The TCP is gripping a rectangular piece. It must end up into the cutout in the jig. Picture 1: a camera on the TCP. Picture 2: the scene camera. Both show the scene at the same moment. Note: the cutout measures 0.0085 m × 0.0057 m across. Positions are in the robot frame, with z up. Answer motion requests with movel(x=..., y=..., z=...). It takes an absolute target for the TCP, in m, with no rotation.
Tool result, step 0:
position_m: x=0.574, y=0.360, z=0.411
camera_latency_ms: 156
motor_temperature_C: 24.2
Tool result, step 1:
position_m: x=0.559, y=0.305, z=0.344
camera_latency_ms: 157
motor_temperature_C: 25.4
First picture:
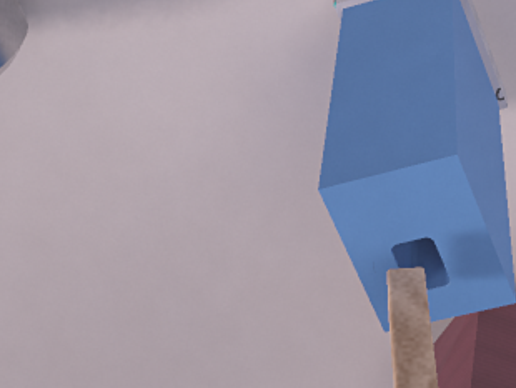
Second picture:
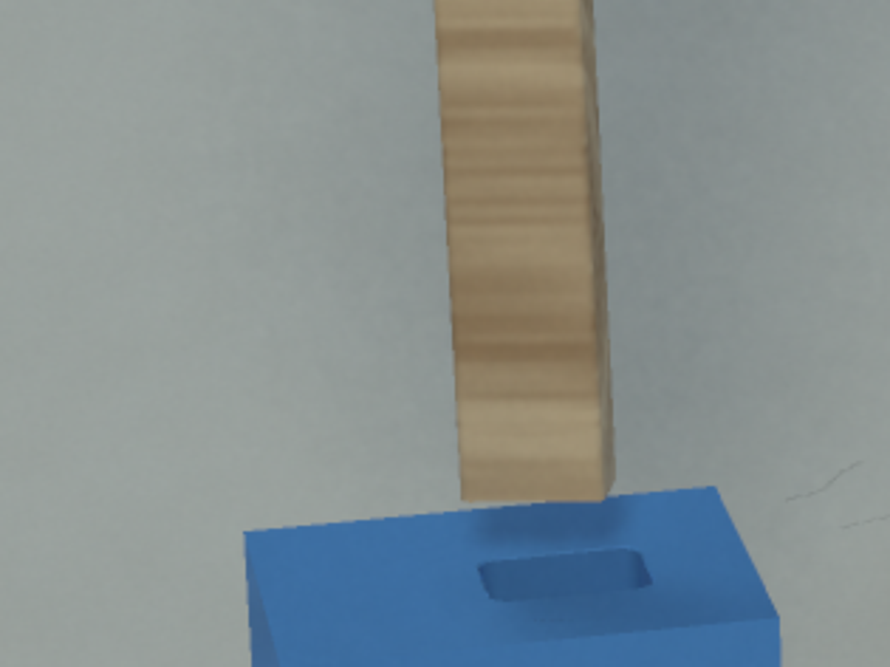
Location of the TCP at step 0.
x=0.574, y=0.360, z=0.411
